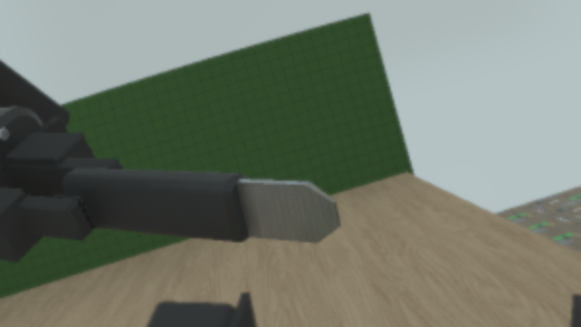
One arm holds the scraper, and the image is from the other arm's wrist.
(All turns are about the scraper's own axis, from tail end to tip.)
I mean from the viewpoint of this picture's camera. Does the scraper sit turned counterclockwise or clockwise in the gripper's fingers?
clockwise
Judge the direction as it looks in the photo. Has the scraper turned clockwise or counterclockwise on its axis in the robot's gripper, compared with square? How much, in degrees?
clockwise, 15°
